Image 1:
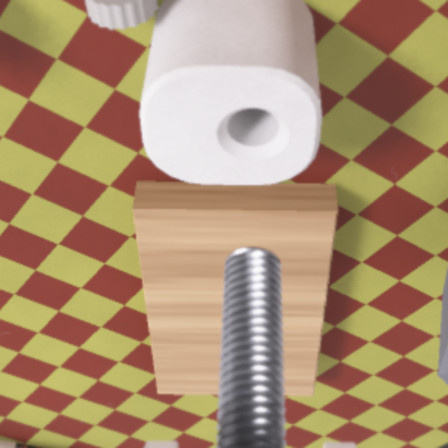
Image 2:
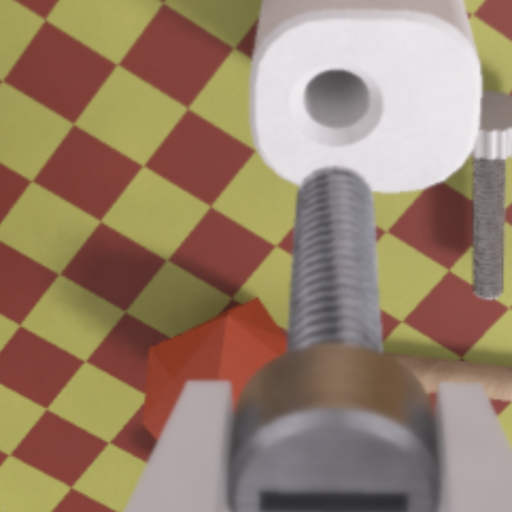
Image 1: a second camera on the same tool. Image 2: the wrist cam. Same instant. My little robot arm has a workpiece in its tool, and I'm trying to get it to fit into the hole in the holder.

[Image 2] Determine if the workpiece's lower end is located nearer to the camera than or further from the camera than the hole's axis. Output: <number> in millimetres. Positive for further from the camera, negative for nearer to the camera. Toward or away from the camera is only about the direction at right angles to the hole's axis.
-3.2
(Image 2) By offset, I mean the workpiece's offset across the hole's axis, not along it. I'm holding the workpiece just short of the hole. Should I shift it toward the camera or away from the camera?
I should shift it away from the camera.
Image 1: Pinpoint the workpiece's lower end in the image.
(252, 263)
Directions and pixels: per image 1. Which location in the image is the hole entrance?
(253, 134)
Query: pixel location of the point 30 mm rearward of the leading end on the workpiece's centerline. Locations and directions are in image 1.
(251, 435)
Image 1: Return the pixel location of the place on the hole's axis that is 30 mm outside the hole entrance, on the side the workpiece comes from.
(252, 257)
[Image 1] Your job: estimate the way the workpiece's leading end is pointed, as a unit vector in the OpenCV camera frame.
[0.01, -0.66, 0.75]
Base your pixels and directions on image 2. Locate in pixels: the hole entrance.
(336, 105)
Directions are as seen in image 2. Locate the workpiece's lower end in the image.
(334, 197)
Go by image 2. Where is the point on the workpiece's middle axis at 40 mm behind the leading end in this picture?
(333, 453)
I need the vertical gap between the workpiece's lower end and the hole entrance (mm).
28.7 mm
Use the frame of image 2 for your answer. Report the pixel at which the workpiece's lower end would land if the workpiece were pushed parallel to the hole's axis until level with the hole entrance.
(335, 86)
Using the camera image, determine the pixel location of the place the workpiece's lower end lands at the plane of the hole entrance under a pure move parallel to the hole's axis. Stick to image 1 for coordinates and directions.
(253, 146)
